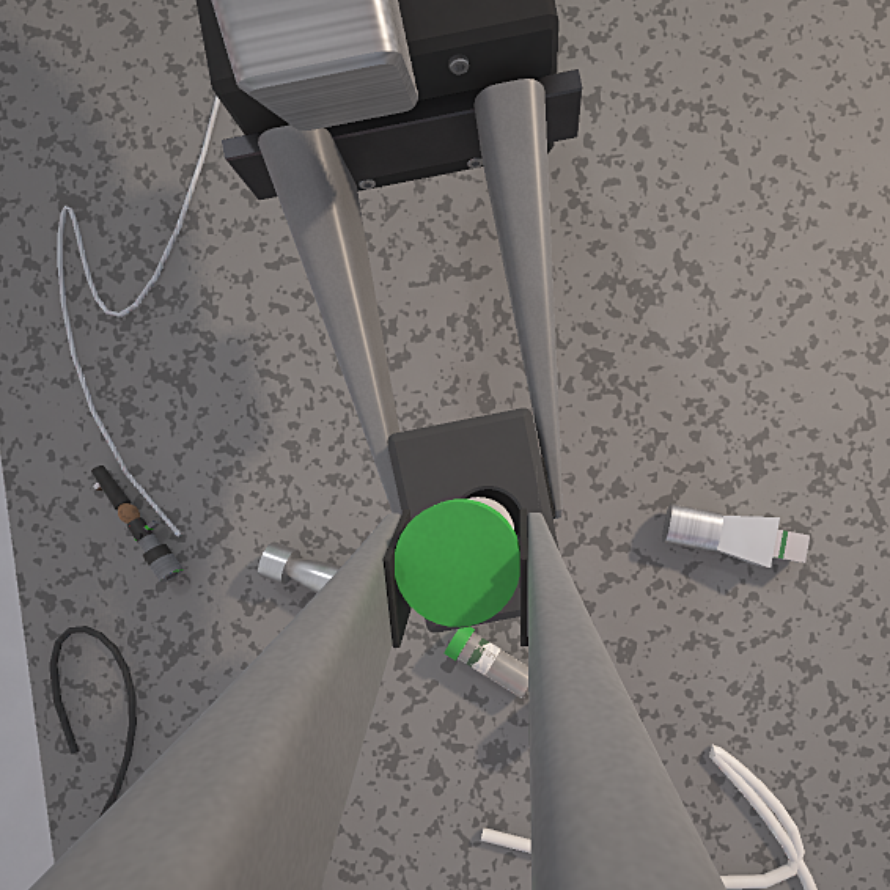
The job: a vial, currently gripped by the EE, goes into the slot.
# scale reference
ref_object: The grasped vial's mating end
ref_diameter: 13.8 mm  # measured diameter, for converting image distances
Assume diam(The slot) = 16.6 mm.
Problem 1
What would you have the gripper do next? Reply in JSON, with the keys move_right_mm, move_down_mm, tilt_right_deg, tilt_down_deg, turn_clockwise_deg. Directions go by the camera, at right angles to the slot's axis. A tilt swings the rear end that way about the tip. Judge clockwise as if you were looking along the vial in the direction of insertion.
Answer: {"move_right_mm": 0.0, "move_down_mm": 0.8, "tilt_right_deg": 0, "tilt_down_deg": 0, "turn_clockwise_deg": 0}

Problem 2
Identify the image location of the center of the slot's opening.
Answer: (487, 523)

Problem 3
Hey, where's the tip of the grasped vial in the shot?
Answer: (479, 532)

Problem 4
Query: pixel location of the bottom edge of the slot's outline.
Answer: (488, 557)

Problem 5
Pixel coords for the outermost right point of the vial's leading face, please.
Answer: (510, 532)

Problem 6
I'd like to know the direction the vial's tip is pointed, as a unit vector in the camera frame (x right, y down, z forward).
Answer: [-0.01, -0.08, 1.00]

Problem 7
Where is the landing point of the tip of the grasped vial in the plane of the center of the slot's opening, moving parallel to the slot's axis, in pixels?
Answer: (487, 520)

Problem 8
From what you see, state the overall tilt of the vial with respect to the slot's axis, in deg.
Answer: 0 deg
